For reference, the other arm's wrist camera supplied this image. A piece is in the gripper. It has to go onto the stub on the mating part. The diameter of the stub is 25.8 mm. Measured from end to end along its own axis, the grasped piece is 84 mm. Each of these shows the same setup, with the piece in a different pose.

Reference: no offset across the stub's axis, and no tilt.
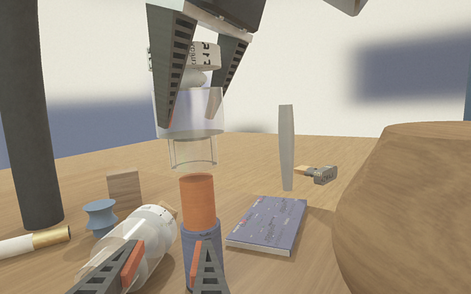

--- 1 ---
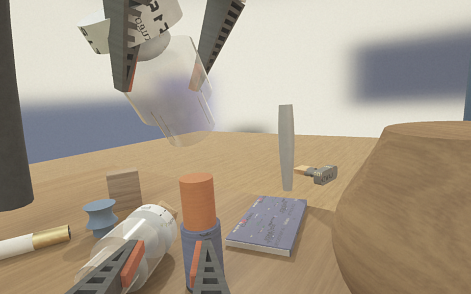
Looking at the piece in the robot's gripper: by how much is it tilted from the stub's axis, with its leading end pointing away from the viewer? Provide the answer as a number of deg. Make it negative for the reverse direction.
29
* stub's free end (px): (195, 177)
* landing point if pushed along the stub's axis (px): (196, 179)
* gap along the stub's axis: 37 mm

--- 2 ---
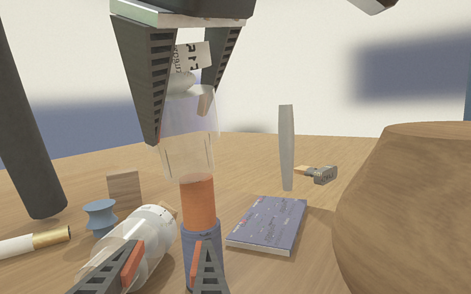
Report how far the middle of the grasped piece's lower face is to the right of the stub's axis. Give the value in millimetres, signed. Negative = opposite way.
-4
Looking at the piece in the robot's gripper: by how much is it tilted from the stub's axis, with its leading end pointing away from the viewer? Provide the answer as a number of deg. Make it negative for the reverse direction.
12
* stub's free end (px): (195, 177)
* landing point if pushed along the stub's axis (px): (191, 182)
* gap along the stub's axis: 8 mm

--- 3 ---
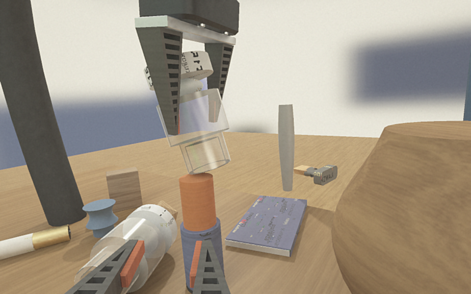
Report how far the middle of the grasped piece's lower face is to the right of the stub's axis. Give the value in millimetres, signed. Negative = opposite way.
11
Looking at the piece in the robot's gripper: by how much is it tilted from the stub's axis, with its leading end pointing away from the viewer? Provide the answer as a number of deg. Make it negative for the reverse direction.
-5
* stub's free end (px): (195, 177)
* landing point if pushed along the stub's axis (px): (210, 172)
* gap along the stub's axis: 5 mm

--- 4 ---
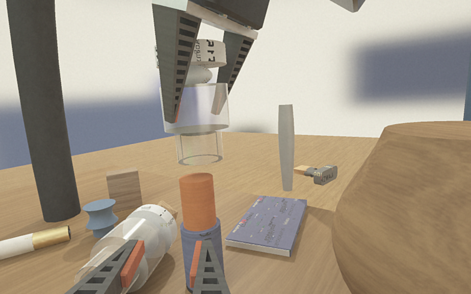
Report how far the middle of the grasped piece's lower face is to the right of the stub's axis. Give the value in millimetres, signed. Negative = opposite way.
5
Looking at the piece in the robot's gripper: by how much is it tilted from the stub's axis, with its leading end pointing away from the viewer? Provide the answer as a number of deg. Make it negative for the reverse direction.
0
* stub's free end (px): (195, 177)
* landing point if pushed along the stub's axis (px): (202, 174)
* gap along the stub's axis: 12 mm

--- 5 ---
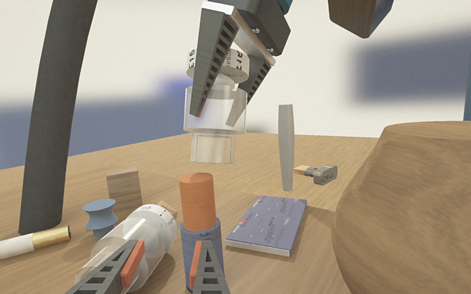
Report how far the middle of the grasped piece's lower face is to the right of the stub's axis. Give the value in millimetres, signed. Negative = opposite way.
14
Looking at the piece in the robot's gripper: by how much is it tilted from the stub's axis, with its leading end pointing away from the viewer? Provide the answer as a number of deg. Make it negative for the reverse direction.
-12
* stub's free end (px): (195, 177)
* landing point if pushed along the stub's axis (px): (213, 171)
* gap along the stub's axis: 8 mm

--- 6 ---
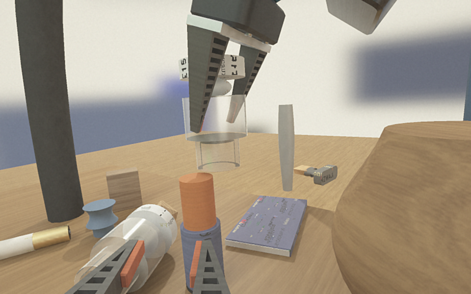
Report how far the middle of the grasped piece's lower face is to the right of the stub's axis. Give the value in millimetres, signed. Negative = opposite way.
19
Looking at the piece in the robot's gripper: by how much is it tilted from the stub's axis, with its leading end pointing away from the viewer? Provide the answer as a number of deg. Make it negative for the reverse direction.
-1
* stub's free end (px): (195, 177)
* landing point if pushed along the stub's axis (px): (219, 169)
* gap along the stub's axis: 3 mm

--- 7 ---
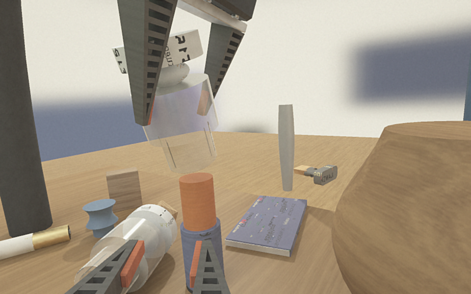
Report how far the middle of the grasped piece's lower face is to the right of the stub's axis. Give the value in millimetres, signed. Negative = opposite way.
-1
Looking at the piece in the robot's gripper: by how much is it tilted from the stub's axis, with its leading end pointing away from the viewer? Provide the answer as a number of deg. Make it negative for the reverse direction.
15
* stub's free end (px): (195, 177)
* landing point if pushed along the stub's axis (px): (195, 179)
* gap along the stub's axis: 15 mm
